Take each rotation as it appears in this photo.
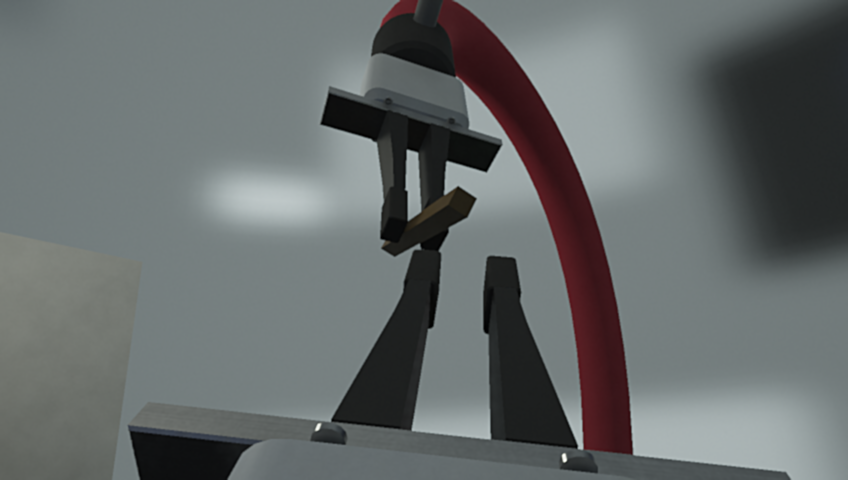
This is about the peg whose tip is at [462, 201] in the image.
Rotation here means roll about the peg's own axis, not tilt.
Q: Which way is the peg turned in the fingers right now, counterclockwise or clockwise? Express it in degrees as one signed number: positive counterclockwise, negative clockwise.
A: -18
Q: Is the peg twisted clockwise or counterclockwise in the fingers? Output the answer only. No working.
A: Clockwise
